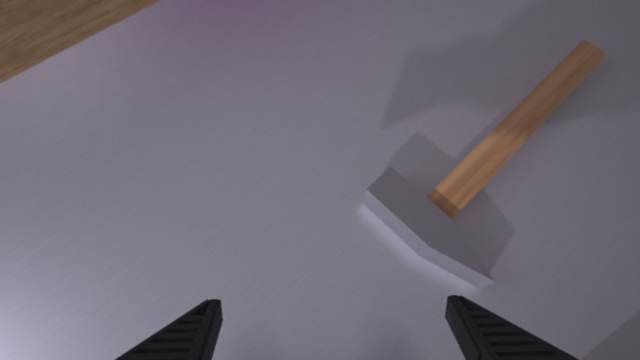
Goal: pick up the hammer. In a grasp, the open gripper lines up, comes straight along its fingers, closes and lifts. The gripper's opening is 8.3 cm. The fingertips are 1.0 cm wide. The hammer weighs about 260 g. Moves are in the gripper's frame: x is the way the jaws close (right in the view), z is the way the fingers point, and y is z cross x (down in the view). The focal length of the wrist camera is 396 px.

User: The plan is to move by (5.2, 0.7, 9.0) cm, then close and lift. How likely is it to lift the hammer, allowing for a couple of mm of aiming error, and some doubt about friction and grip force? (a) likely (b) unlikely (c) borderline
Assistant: a
